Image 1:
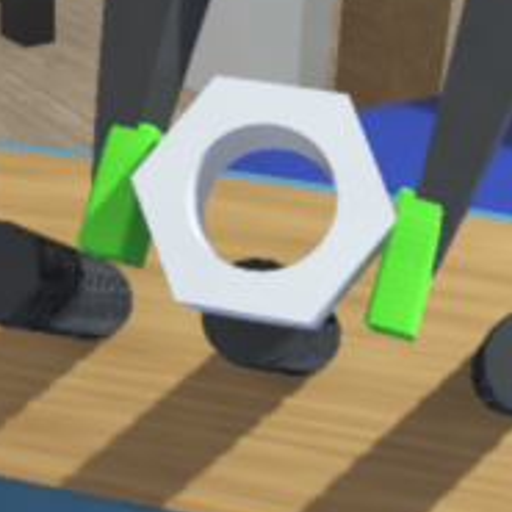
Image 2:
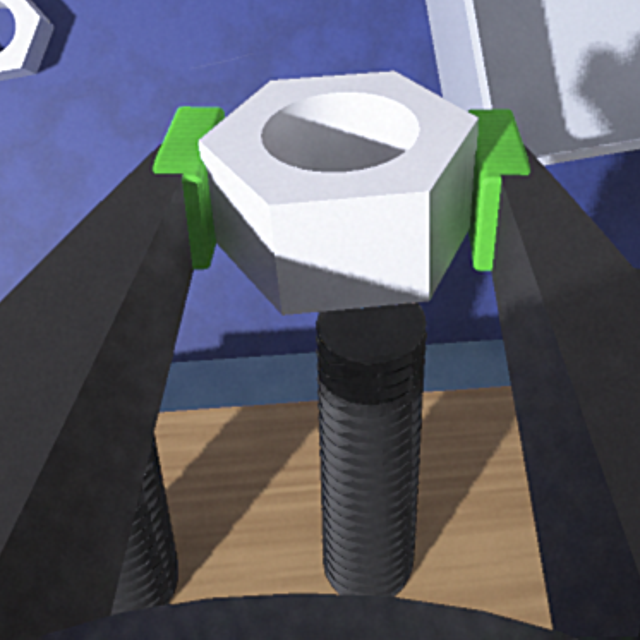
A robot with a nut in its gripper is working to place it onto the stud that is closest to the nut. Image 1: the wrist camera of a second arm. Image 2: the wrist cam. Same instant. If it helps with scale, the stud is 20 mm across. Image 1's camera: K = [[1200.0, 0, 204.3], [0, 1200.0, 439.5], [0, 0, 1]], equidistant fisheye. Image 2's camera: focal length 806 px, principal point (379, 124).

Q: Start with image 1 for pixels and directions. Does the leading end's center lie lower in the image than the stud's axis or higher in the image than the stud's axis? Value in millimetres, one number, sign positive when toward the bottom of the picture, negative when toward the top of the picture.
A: -12.4
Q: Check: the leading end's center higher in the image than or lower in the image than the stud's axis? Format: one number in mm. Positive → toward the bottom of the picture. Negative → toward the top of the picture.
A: -12.4
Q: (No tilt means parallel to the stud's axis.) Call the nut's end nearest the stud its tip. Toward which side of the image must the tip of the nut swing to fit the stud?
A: Right
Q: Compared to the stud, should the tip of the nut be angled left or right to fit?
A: Right.
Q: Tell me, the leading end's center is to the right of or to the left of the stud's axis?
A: Right
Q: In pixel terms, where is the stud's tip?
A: (253, 312)
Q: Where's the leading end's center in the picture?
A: (273, 216)
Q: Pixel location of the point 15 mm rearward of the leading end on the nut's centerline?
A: (263, 199)
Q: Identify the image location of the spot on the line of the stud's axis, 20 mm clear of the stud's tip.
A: (234, 302)
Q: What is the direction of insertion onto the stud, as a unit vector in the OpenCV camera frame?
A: [0.19, -0.03, 0.98]
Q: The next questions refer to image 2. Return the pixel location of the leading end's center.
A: (346, 232)
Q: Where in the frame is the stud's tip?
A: (371, 318)
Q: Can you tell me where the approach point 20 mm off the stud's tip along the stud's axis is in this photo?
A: (372, 225)
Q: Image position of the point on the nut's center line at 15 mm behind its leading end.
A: (341, 142)
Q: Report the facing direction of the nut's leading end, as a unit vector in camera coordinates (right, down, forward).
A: [0.03, 0.87, 0.50]
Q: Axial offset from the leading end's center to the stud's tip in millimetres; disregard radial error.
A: 28.9 mm
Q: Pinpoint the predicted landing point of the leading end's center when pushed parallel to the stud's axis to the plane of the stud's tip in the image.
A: (347, 378)
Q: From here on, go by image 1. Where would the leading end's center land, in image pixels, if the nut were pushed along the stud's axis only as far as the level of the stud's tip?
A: (295, 241)
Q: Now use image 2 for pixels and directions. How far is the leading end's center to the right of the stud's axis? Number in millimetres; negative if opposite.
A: -3.9
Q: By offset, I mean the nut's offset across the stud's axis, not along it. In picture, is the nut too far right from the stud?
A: No
